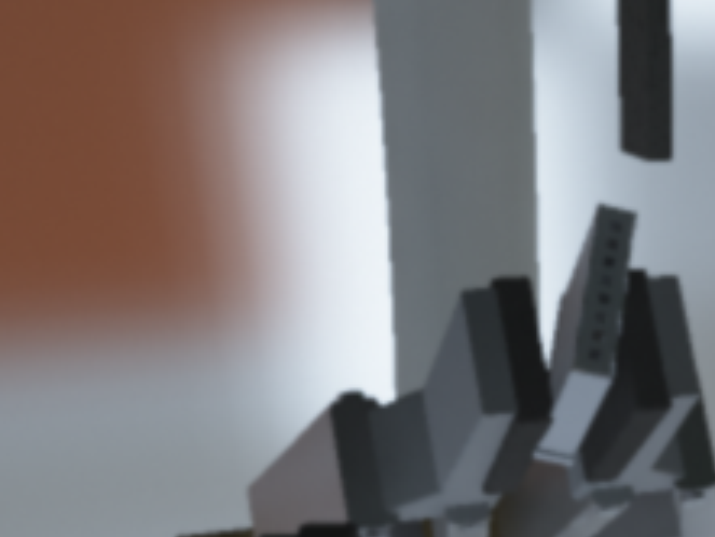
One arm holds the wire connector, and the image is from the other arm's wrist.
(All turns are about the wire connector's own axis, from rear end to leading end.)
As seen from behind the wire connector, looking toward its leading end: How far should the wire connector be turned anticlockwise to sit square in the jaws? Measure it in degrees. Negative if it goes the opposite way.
-19

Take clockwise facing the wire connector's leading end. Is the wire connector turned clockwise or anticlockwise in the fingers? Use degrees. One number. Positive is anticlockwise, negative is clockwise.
-19

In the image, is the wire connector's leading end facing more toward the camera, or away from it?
Toward
